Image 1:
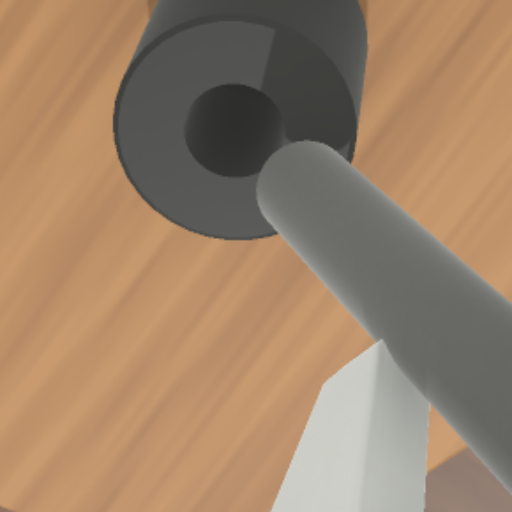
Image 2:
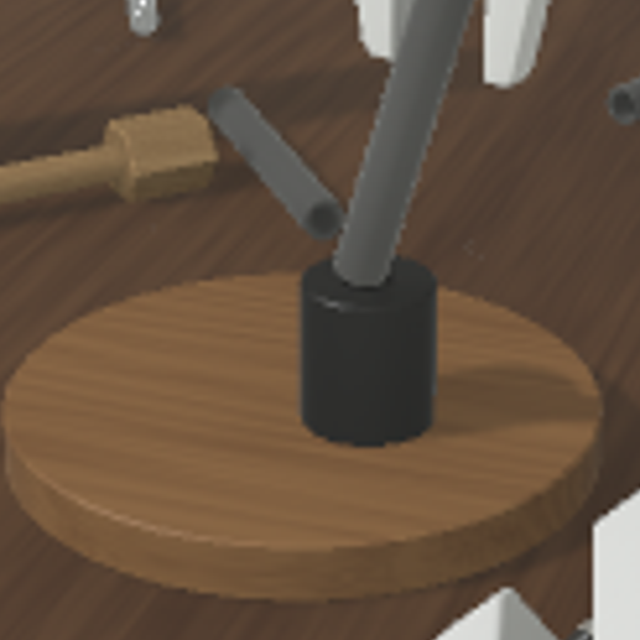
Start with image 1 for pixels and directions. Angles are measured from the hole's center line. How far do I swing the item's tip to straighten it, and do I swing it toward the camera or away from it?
13°, toward the camera
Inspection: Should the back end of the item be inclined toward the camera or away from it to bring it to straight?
The back end should be inclined 13° away from the camera.
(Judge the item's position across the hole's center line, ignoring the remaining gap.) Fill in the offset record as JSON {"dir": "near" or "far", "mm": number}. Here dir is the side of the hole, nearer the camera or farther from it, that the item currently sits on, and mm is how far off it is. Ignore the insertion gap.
{"dir": "far", "mm": 1}
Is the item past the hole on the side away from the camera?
Yes
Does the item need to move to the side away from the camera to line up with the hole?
No
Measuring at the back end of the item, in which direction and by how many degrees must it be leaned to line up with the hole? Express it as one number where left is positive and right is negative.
+16°
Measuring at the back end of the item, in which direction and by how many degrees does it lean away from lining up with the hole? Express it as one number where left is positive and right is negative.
-16°
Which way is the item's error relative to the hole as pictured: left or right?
Right
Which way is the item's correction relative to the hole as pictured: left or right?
Left
